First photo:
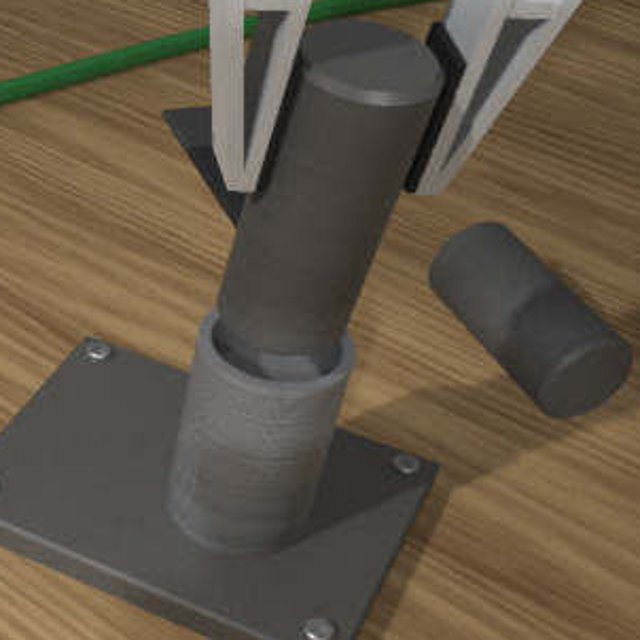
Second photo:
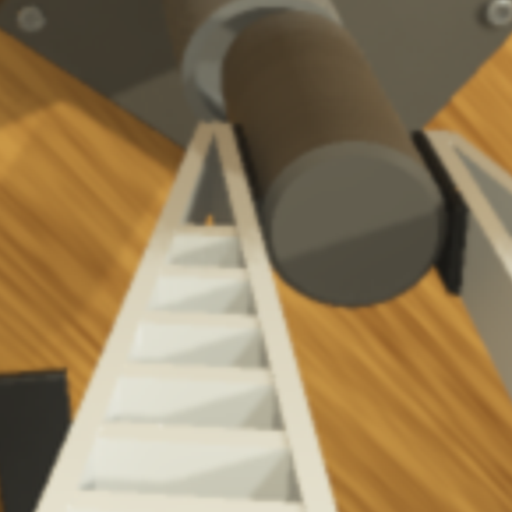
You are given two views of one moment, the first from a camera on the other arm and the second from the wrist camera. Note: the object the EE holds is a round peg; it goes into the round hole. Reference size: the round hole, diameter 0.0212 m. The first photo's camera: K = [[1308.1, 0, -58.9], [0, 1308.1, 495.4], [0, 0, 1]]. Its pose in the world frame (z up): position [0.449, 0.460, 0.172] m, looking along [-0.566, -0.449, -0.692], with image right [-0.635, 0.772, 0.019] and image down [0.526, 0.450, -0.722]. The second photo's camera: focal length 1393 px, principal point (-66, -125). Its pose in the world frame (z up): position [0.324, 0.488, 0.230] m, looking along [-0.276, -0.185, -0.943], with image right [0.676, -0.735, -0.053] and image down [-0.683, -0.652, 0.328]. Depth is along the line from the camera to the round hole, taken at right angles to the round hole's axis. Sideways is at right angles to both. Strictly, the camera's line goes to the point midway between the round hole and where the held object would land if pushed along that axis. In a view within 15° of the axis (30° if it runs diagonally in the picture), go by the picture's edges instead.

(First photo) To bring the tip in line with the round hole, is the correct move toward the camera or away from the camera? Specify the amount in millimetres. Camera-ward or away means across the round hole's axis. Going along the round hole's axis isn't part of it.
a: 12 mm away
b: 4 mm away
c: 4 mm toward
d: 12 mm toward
b
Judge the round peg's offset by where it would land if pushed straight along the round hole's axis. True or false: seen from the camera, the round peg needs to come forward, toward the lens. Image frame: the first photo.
False
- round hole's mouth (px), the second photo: (268, 72)
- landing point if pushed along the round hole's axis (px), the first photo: (270, 354)
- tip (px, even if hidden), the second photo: (291, 75)
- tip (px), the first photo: (279, 317)
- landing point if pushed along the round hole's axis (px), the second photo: (282, 52)
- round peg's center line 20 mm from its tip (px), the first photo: (315, 212)
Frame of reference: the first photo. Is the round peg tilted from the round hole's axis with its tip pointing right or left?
left
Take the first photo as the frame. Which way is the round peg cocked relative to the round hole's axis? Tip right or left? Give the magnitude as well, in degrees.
left, 4 degrees
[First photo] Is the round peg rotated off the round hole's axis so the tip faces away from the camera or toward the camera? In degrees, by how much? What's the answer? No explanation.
away, 4 degrees
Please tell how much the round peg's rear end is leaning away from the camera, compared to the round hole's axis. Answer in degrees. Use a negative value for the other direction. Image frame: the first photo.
-4
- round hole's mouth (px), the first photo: (276, 341)
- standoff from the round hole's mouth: 7 mm
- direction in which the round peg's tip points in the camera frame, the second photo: [0.10, -0.24, 0.97]
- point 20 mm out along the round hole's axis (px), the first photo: (302, 235)
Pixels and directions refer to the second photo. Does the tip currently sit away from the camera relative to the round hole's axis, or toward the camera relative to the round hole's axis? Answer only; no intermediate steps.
toward
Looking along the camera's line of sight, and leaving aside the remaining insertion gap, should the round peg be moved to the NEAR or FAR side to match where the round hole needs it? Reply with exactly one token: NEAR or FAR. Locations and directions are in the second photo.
FAR
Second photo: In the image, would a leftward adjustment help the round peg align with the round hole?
Yes
